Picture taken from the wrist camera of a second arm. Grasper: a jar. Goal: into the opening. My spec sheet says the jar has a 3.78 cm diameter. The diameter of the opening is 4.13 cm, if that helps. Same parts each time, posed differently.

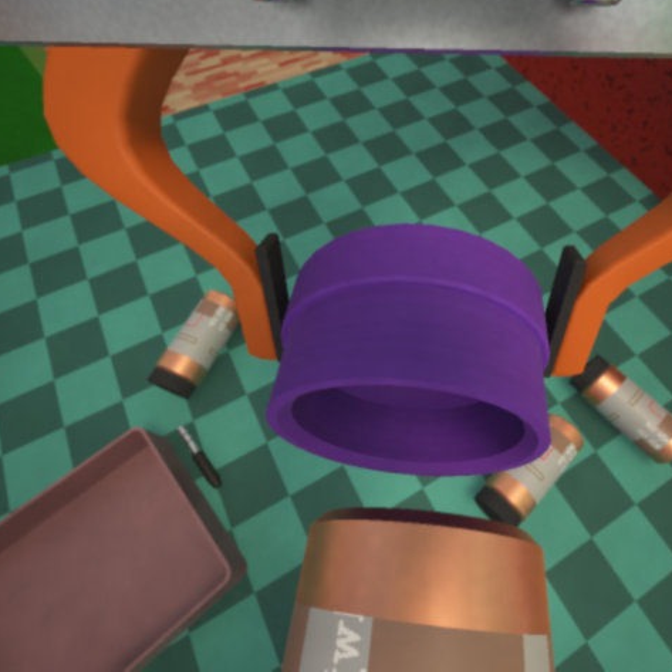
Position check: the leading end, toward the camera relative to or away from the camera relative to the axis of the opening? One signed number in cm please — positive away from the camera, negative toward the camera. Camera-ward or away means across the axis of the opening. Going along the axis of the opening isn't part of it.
0.5
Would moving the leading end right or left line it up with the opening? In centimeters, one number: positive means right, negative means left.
-0.4
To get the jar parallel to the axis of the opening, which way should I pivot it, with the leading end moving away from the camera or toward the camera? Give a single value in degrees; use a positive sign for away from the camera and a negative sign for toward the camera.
0.0
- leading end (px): (423, 527)

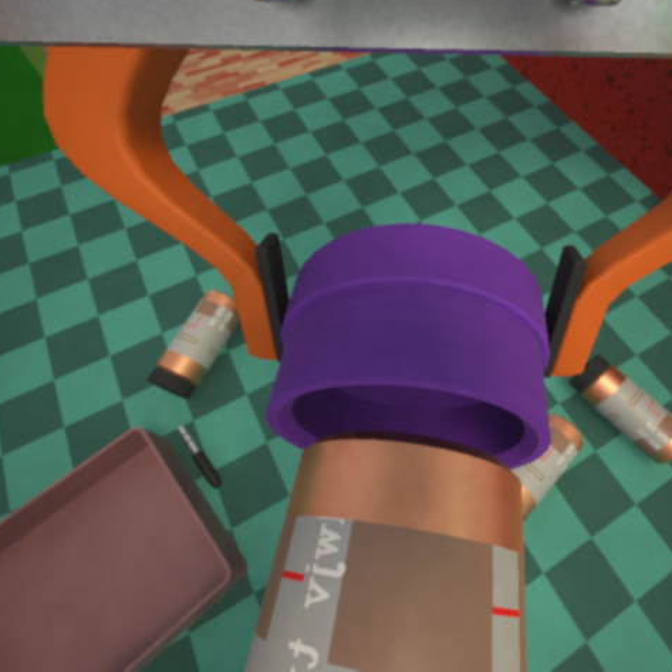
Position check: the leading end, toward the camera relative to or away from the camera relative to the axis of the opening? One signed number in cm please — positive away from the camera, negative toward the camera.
0.2
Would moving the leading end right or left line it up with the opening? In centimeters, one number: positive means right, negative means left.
-0.1
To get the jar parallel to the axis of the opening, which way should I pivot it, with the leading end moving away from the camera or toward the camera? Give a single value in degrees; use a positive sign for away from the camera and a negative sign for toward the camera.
1.1
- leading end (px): (410, 463)

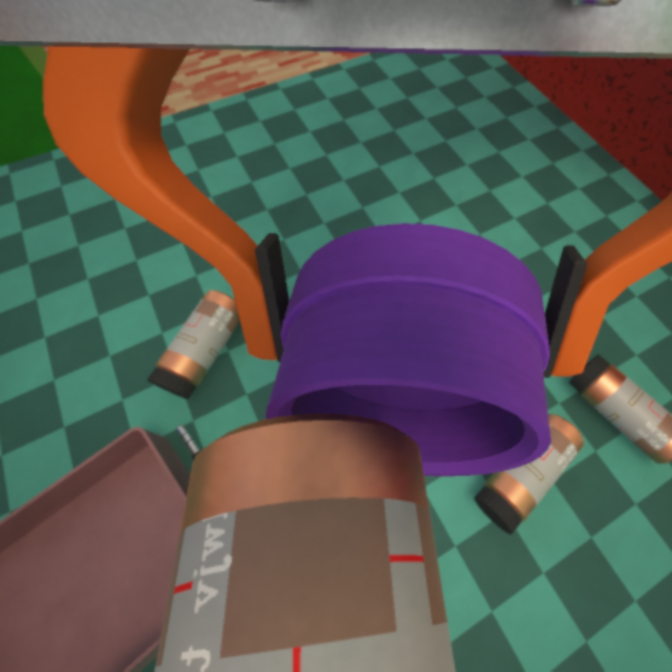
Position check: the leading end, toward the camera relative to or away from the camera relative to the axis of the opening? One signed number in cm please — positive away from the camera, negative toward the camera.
0.3
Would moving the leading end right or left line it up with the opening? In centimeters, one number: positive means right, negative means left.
1.6
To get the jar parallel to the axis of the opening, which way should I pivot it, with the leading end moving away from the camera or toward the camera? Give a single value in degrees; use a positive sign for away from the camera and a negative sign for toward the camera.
-4.5
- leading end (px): (312, 454)

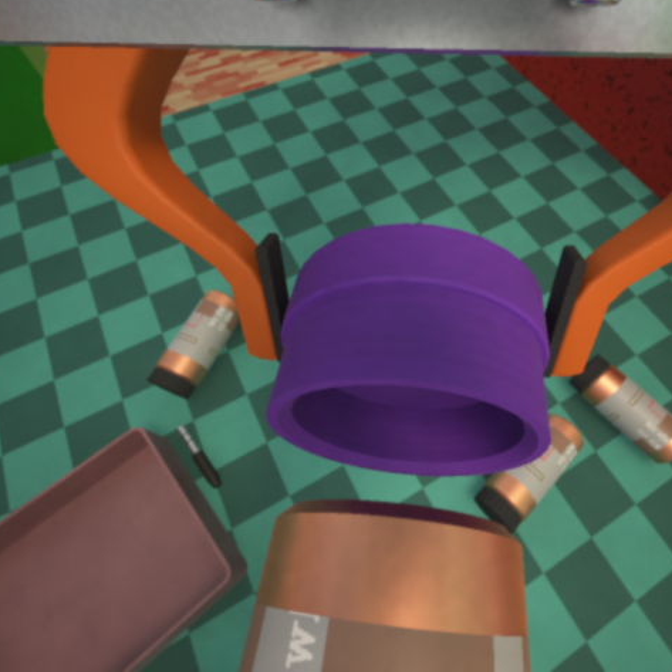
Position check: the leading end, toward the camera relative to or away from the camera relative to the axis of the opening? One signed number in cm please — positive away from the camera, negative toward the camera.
0.0
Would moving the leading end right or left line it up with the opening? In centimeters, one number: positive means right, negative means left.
0.0
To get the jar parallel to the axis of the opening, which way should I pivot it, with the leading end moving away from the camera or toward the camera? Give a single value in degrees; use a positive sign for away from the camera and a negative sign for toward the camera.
0.0
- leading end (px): (397, 522)

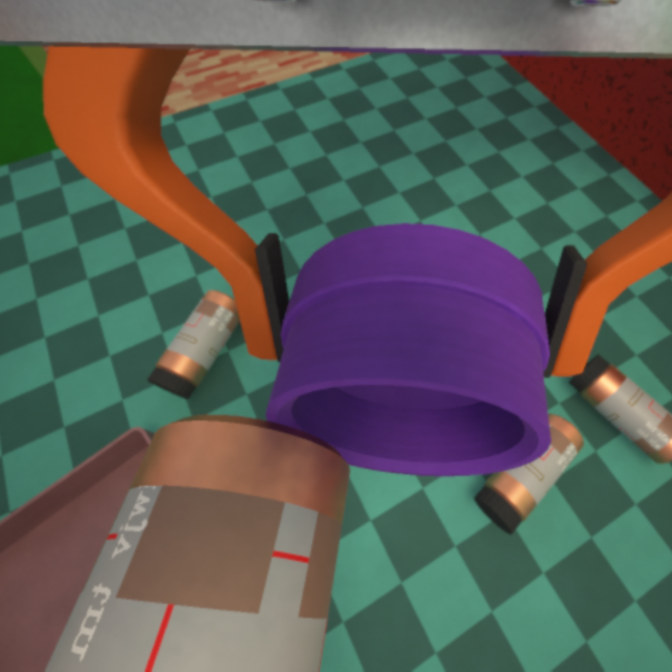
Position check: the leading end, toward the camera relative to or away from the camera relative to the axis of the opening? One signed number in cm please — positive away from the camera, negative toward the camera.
1.6
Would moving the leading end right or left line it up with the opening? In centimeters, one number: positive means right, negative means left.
2.7
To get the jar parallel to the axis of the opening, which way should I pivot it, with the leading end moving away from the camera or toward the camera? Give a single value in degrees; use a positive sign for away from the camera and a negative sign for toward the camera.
-2.4
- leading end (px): (259, 449)

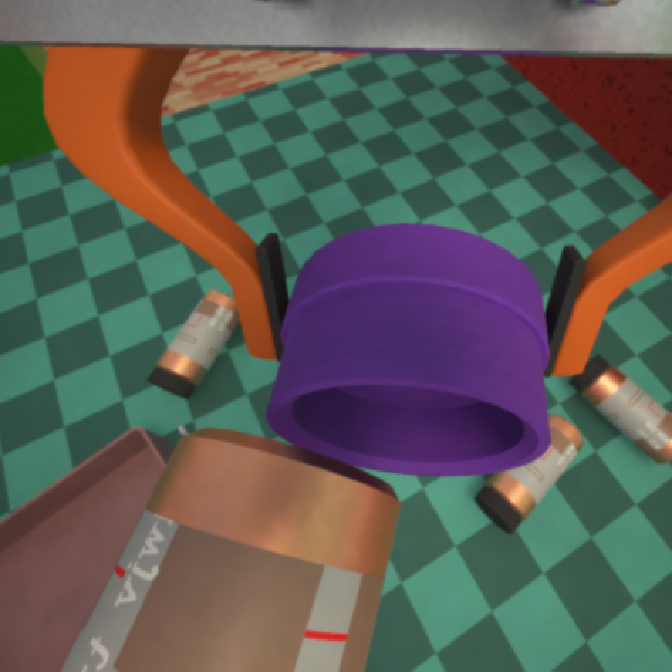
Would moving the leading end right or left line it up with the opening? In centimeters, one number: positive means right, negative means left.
1.8
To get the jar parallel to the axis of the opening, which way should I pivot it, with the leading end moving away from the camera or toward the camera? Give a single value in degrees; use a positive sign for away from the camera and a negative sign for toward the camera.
5.3
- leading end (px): (297, 463)

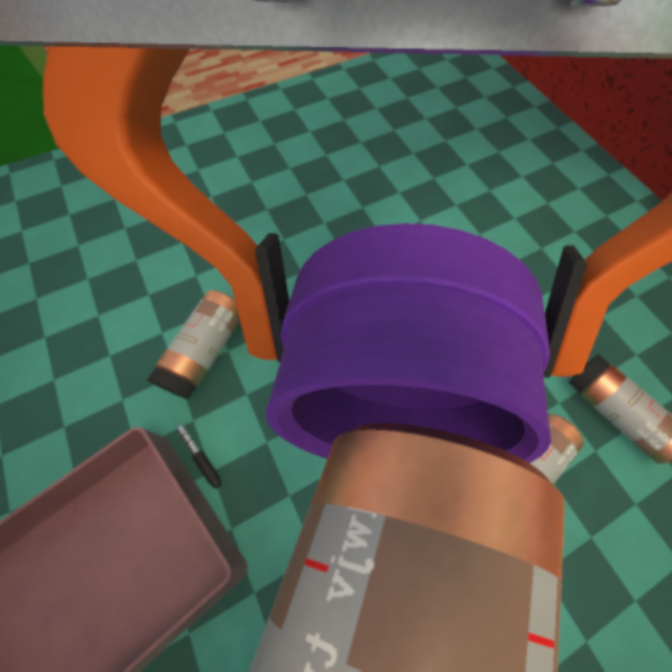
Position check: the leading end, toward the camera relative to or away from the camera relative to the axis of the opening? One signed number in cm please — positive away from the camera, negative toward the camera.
-0.1
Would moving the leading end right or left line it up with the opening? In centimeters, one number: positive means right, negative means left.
-0.7
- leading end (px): (444, 466)

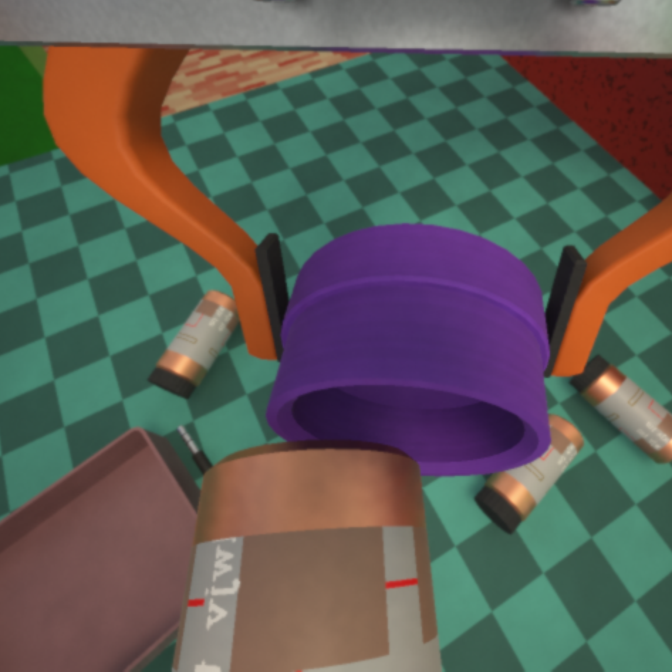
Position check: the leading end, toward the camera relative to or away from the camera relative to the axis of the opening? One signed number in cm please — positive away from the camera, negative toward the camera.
0.7
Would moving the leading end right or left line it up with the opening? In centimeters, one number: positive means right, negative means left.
1.5
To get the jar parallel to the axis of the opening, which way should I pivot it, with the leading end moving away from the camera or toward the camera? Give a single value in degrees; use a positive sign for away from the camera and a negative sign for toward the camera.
1.3
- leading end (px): (317, 465)
